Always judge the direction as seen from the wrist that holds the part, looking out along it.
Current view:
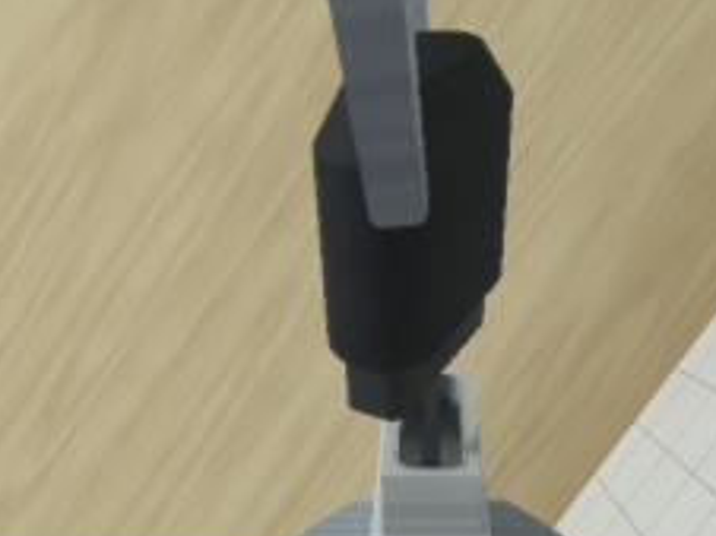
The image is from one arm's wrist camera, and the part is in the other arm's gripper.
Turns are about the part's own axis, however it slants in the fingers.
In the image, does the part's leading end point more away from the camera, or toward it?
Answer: Away
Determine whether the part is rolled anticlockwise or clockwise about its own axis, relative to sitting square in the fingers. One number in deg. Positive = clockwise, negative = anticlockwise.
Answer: 24.4
